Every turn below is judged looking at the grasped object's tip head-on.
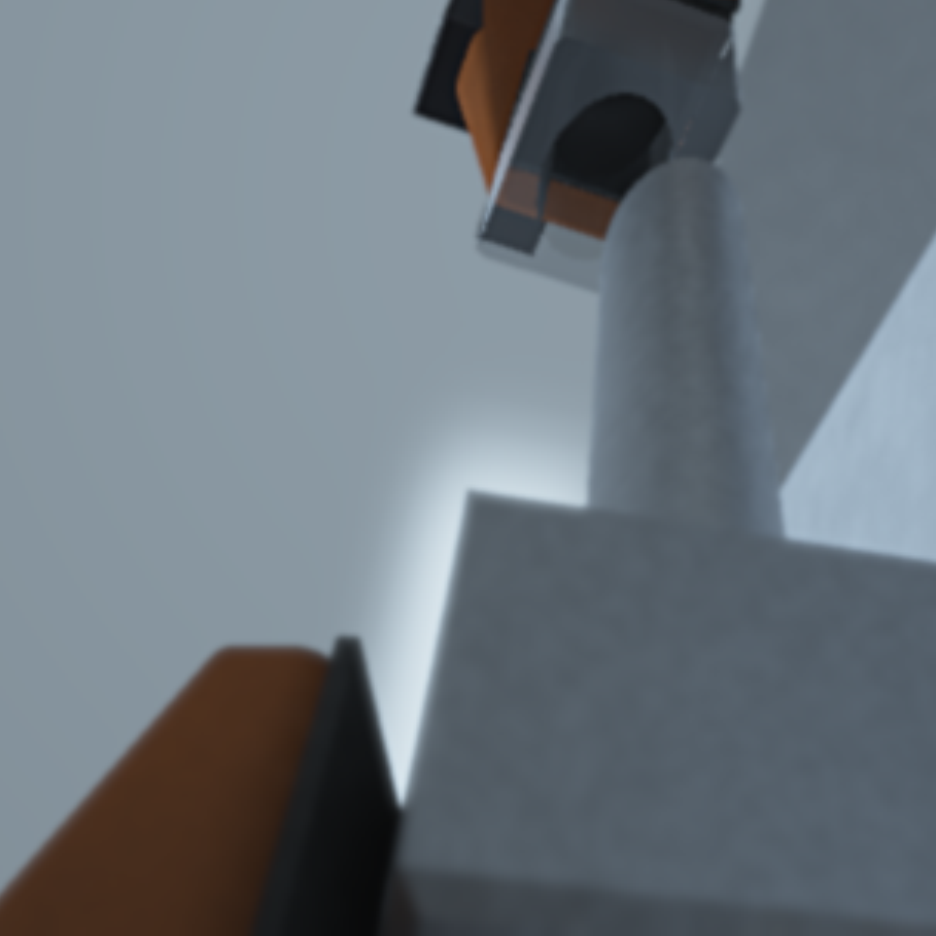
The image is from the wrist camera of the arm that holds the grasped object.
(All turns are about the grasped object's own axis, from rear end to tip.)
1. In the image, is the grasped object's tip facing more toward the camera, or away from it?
Away
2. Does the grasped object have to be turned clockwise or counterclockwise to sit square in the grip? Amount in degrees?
Clockwise, 14 deg
